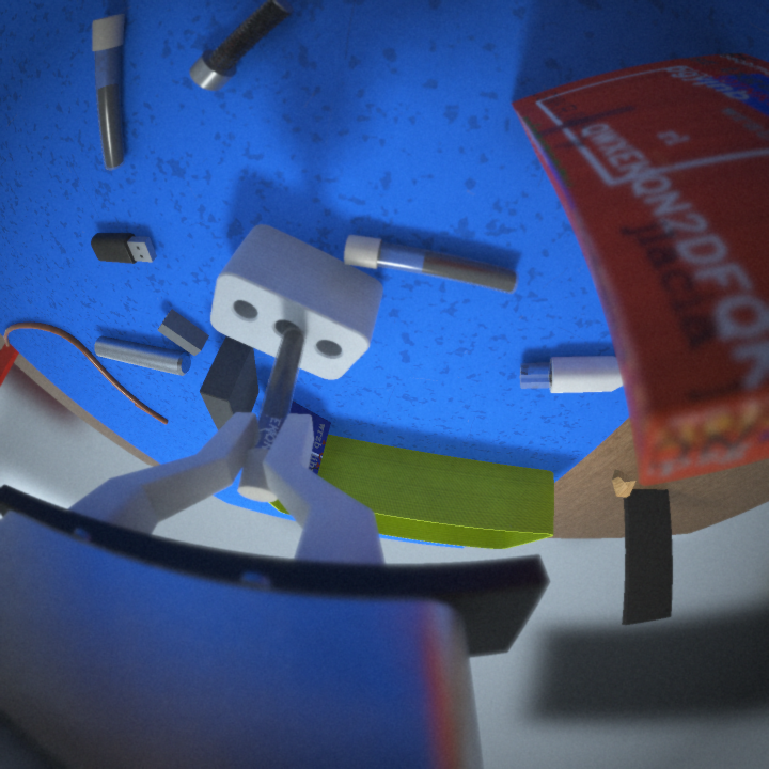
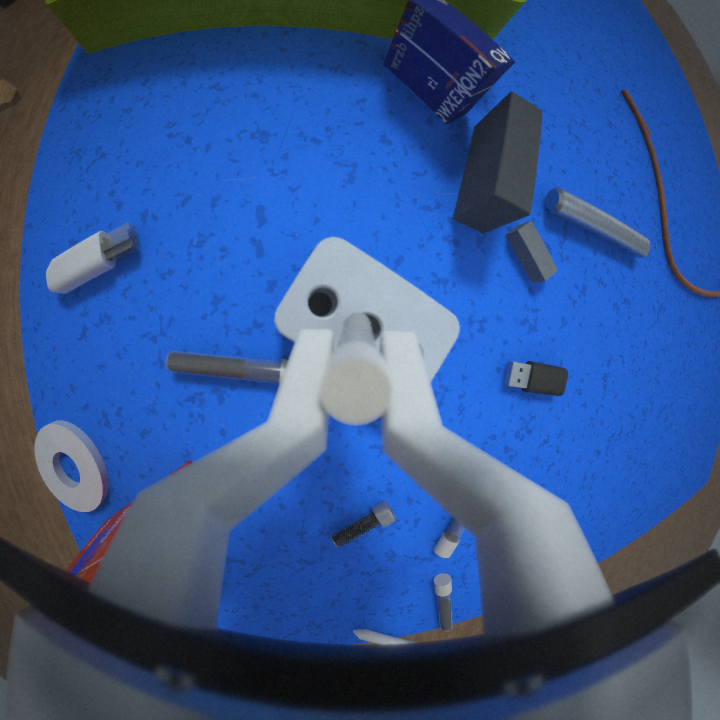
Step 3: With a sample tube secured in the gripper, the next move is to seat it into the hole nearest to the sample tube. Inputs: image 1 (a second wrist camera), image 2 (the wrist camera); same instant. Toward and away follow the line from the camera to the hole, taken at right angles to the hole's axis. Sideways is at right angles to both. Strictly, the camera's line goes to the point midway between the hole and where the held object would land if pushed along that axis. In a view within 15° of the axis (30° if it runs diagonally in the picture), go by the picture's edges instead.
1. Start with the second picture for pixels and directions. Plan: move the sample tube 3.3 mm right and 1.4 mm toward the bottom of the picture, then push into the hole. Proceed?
Not yet. Swing the sample tube's tail end 9 degrees right and 7 degrees toward the top of the picture, pivoting on its tip. Then make that move, and guide it straight in.
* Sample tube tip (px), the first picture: [294, 335]
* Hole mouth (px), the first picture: [286, 330]
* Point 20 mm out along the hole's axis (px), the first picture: [267, 375]
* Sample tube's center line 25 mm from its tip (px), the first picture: [280, 389]
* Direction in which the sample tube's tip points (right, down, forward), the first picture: [0.01, -0.77, 0.64]
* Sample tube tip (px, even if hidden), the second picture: [357, 325]
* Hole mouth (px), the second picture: [366, 329]
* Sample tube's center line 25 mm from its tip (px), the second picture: [357, 341]
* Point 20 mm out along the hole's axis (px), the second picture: [380, 332]
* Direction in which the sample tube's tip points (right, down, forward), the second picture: [0.00, -0.27, 0.96]
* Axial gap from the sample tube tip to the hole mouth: 1.0 mm
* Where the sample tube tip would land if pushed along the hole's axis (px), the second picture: [357, 325]
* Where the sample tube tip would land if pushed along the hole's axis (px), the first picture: [295, 333]
